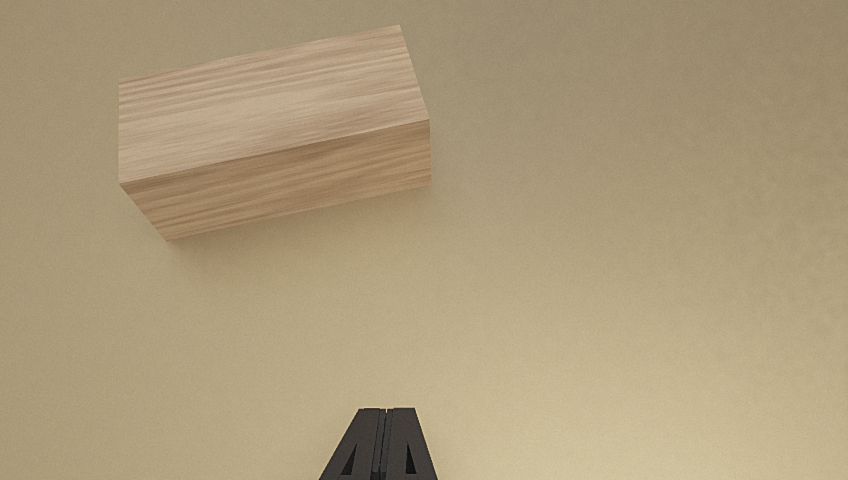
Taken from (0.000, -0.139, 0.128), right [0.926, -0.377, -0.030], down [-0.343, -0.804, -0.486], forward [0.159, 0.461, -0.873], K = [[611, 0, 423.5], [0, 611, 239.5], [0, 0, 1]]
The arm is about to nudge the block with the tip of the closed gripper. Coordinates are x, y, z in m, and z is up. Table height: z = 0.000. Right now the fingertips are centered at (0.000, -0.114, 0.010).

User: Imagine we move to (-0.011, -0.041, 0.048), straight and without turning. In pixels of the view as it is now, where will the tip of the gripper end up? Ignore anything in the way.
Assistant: (180, 47)

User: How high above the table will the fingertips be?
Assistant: 0.048 m

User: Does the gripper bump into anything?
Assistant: No.

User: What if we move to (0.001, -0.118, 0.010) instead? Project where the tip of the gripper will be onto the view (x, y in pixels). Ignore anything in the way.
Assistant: (401, 459)

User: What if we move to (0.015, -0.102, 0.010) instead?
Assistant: (437, 353)
